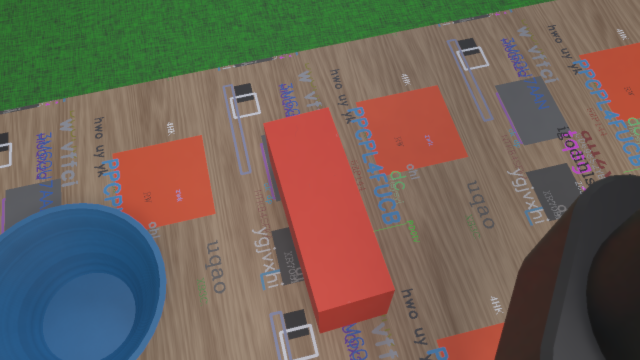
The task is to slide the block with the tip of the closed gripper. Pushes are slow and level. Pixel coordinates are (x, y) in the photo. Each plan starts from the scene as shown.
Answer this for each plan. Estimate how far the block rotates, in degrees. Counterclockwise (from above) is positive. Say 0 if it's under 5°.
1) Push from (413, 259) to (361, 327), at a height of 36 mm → -14
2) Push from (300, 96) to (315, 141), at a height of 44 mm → 0
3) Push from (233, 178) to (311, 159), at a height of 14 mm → -25
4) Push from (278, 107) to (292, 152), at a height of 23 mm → 0
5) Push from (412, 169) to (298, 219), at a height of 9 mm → 31
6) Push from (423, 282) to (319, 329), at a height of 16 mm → -30
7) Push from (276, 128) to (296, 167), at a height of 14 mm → 0
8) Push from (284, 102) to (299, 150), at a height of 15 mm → 0
